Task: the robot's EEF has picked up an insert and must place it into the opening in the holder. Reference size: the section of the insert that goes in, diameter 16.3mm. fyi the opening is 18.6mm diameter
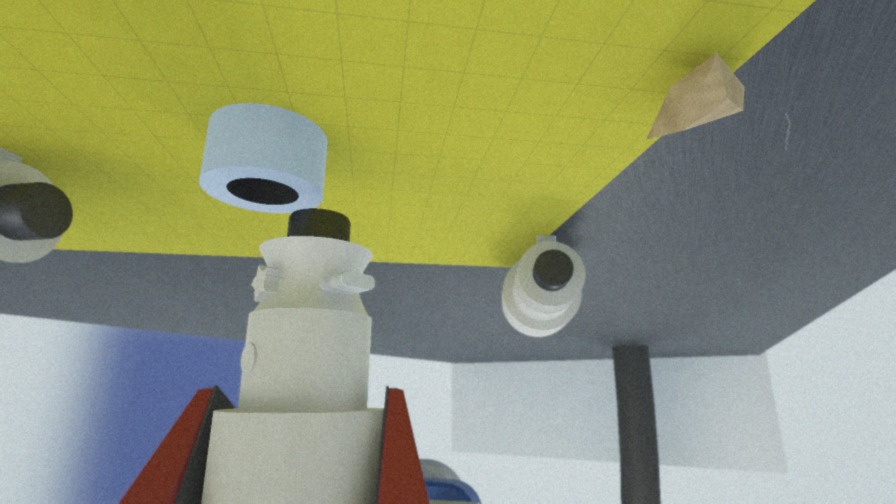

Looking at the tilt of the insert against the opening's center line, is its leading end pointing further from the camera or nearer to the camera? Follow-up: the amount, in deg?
0 deg
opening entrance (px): (263, 192)
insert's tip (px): (320, 218)
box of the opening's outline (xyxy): [226, 177, 299, 205]
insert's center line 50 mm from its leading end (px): (304, 413)
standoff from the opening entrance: 7.0 mm
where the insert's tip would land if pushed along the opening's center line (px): (322, 194)
